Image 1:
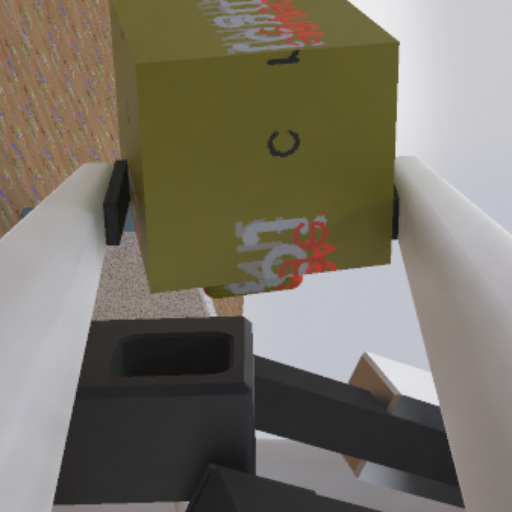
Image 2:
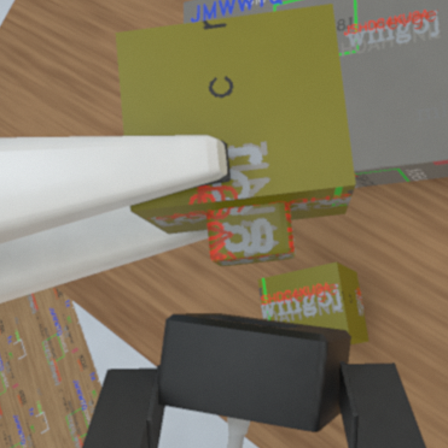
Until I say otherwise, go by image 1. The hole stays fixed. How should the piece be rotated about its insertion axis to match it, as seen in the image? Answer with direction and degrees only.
clockwise 12 degrees

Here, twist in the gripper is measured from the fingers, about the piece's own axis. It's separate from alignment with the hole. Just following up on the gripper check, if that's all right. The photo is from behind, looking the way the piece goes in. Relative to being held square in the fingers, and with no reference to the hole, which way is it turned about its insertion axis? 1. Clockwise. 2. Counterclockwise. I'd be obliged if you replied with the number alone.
2

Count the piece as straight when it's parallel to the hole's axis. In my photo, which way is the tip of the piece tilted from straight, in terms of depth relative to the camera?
Away from the camera

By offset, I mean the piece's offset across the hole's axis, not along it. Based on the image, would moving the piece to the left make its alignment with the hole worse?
No

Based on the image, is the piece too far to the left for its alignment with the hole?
No

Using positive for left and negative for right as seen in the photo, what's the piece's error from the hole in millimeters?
-14.1 mm

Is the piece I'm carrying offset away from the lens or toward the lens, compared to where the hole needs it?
It's offset away from the lens.
